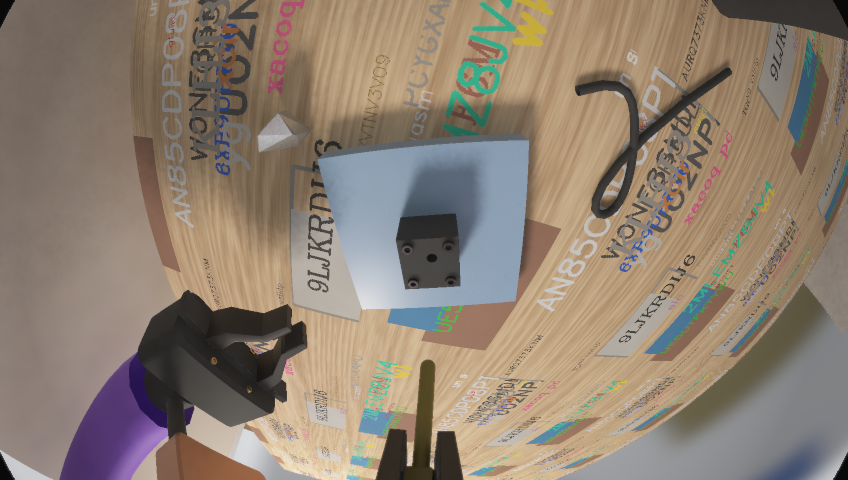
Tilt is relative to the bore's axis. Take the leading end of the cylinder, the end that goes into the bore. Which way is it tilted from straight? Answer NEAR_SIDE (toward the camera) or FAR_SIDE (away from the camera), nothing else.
NEAR_SIDE
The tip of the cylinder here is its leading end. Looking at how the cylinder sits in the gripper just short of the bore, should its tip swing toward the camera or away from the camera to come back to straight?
Its tip should swing 7° away from the camera.
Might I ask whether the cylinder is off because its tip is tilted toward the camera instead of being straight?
Yes
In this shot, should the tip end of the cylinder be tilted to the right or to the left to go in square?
It should be tilted to the left.
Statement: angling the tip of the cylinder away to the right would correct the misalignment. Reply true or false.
false
